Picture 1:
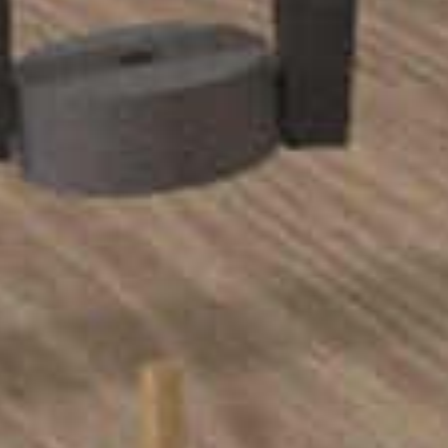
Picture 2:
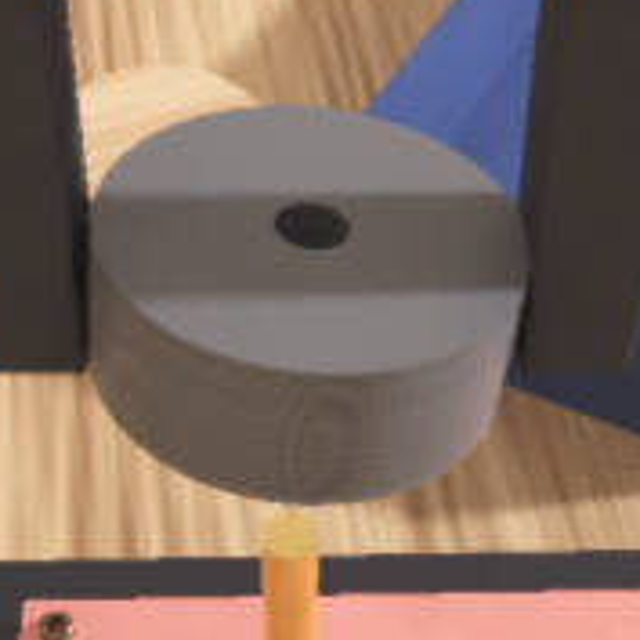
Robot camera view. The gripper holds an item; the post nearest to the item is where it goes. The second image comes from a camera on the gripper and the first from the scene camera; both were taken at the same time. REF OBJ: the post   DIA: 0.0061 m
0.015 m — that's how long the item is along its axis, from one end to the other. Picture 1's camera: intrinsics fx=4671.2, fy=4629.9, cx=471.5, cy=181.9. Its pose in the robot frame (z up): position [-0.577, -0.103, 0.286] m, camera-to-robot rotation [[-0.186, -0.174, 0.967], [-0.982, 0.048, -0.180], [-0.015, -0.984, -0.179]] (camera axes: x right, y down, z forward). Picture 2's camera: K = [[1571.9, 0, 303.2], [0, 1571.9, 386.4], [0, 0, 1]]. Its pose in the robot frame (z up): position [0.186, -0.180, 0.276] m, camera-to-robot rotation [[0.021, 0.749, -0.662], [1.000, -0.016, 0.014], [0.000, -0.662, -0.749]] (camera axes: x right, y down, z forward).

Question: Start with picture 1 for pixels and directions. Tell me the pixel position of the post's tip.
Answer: [163, 366]
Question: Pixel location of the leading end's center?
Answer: [150, 157]
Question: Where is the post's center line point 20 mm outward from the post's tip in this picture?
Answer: [159, 232]
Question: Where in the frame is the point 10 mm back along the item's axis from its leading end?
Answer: [142, 92]
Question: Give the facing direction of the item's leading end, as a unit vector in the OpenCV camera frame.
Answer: [0.09, 0.95, 0.30]
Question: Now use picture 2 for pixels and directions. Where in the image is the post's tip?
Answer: [289, 535]
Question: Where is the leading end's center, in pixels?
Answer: [295, 357]
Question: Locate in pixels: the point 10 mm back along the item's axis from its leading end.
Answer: [306, 272]
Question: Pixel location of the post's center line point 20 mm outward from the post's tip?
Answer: [288, 415]
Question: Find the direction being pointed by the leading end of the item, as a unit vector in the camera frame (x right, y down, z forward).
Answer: [-0.10, 0.74, 0.67]
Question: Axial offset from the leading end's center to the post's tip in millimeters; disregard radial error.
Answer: 30.8 mm
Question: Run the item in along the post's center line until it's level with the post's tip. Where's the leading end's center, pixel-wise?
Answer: [296, 551]
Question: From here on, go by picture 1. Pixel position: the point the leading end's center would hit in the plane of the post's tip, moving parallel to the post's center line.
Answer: [156, 363]
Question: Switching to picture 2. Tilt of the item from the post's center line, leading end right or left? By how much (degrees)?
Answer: 5.6° left
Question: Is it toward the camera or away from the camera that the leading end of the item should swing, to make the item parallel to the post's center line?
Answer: away
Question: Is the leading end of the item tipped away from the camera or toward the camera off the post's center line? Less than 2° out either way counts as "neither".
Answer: toward
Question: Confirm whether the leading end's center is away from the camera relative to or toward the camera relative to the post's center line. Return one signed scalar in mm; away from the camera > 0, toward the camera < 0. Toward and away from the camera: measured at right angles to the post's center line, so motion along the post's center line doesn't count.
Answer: -2.1
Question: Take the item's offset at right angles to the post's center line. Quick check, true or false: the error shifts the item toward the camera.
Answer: True
